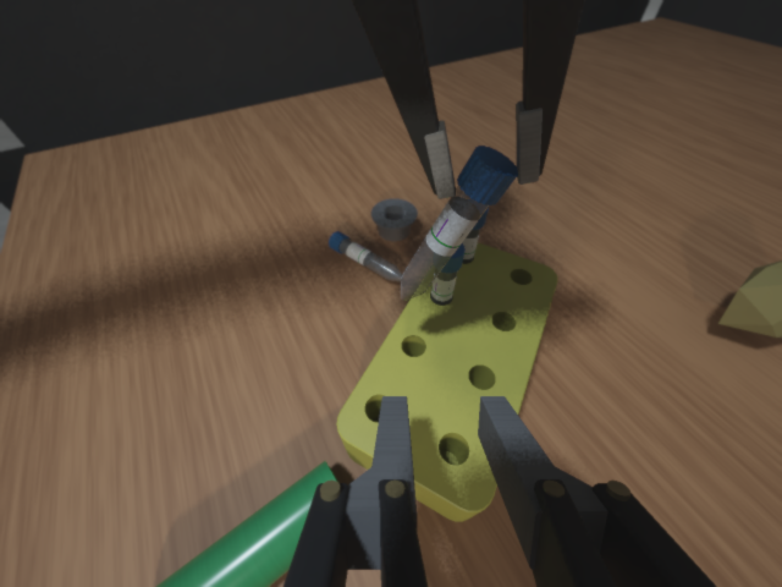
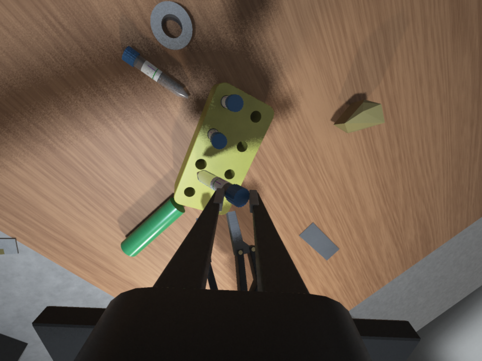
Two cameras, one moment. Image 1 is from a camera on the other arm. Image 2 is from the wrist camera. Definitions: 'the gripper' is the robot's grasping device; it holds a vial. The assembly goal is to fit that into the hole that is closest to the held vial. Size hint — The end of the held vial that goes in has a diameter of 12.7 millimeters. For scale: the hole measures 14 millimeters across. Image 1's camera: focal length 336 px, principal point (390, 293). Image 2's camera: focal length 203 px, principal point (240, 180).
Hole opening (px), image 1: (413, 346)
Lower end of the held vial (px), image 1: (403, 298)
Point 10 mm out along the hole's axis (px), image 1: (414, 336)
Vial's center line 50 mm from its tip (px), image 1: (457, 218)
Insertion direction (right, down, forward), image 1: [0.01, 0.62, 0.78]
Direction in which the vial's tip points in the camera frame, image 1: [-0.37, 0.59, 0.72]
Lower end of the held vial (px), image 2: (198, 173)
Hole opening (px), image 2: (201, 164)
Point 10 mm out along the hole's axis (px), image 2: (201, 166)
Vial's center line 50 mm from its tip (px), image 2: (224, 188)
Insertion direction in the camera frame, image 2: [-0.27, -0.38, 0.89]
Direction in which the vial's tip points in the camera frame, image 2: [-0.61, -0.28, 0.74]
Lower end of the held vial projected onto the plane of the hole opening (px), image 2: (195, 162)
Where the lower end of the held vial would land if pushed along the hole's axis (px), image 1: (402, 340)
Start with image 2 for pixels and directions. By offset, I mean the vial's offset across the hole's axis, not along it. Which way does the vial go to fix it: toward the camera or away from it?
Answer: Away from the camera, 4.4 mm.
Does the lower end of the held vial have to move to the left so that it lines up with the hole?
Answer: No
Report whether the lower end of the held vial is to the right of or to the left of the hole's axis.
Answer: Left
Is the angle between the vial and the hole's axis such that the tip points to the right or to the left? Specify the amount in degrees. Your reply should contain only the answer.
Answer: Left, 22°
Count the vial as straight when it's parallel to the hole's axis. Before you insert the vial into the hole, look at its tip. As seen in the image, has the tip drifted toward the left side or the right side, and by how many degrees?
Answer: The left side, 22 degrees
